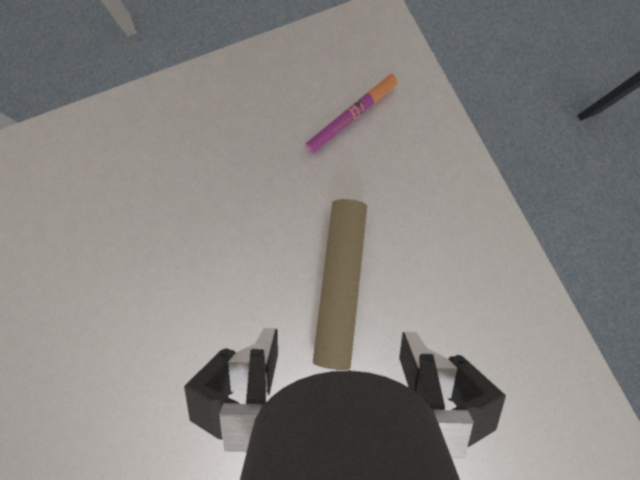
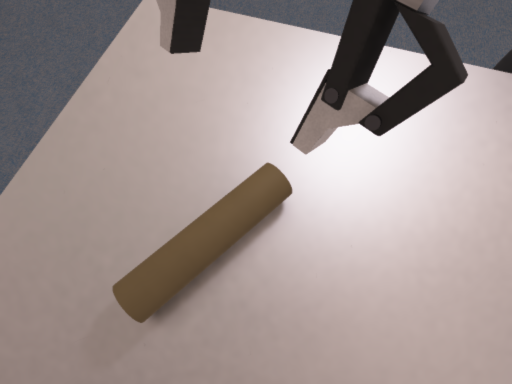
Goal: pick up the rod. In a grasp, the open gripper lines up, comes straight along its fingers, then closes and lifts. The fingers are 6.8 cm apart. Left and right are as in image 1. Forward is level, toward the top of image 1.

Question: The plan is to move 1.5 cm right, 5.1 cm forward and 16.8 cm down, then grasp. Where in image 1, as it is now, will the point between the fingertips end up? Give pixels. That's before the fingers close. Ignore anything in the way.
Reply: (344, 273)

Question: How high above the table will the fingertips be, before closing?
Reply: 0.9 cm

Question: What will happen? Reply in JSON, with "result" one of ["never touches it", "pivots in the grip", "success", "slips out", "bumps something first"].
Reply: {"result": "success"}

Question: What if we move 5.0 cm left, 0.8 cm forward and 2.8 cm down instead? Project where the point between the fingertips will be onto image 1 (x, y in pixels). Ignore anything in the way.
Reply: (259, 323)
